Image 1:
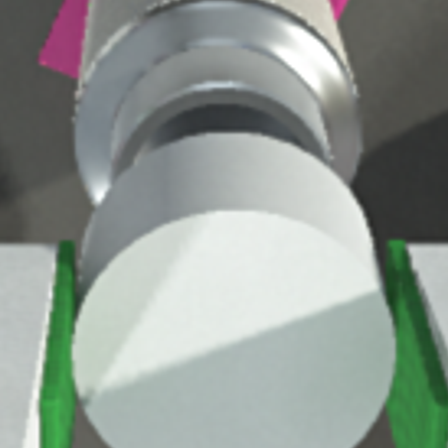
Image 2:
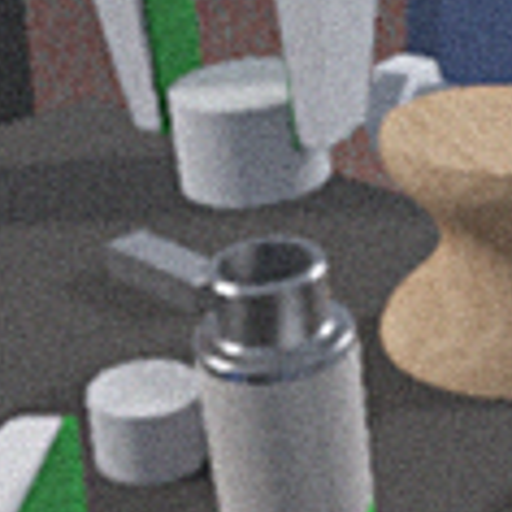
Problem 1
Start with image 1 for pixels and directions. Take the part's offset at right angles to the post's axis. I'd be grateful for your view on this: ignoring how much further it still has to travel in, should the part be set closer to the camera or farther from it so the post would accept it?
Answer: closer
